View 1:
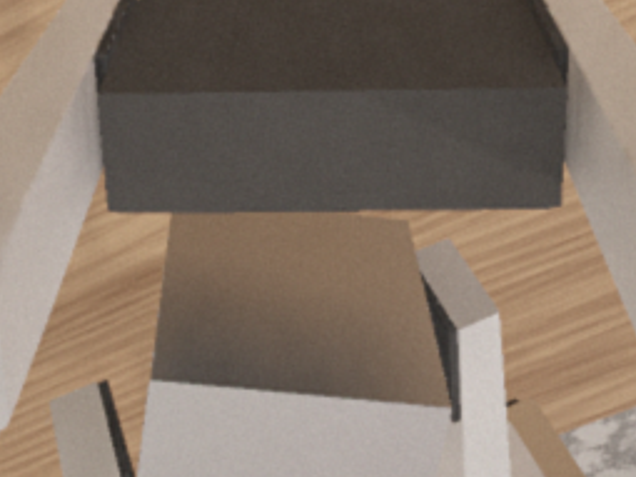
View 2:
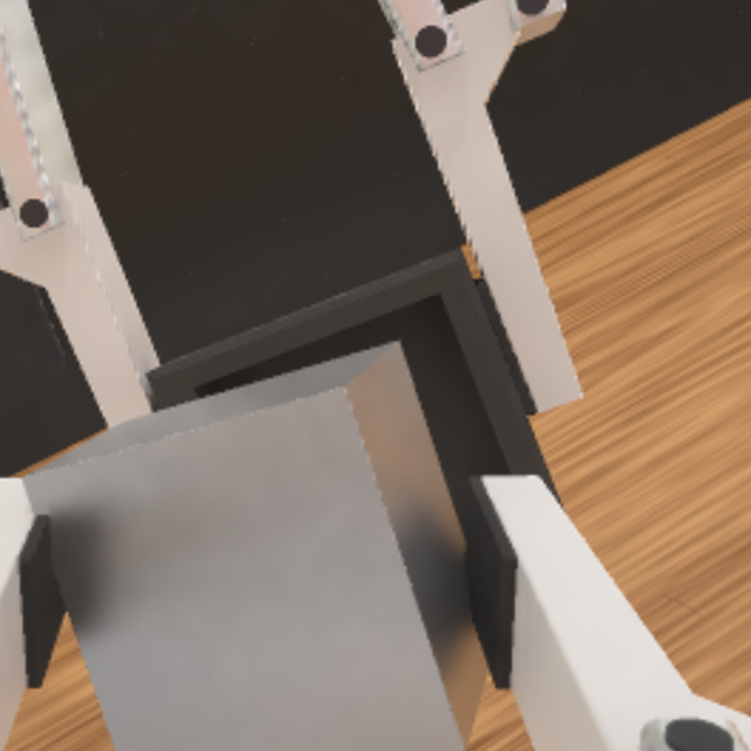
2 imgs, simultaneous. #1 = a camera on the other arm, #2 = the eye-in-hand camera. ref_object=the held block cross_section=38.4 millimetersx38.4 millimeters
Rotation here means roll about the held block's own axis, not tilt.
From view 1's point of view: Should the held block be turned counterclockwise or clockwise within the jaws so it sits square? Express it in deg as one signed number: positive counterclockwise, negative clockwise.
+19

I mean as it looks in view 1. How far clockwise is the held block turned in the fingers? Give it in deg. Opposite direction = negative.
+19

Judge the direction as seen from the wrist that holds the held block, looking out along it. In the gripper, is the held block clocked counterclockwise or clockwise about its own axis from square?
counterclockwise
